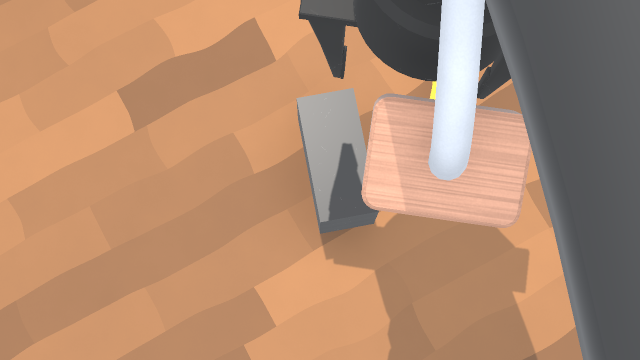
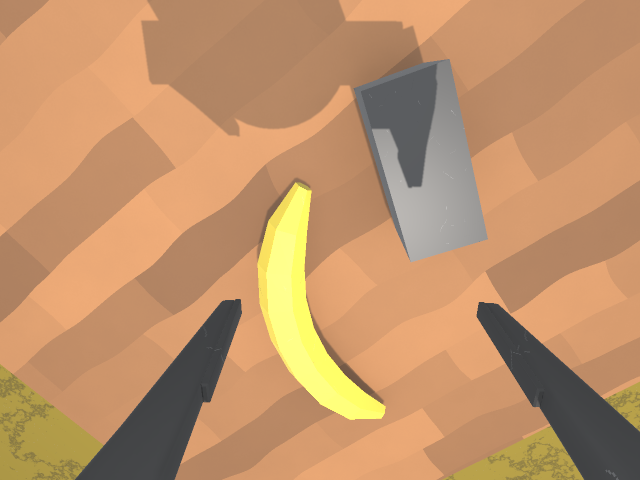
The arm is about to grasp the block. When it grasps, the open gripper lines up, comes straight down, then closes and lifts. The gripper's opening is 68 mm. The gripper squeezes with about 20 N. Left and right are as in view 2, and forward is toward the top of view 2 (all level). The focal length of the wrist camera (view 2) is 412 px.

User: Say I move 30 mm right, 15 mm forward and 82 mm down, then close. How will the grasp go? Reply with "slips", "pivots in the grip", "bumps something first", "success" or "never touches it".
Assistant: success

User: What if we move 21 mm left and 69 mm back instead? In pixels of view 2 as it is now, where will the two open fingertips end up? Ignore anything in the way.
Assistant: (197, 475) and (390, 479)

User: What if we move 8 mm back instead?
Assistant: (243, 328) and (473, 331)

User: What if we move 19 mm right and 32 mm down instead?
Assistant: (310, 261) and (499, 263)

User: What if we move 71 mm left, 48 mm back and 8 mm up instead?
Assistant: (22, 448) and (236, 452)
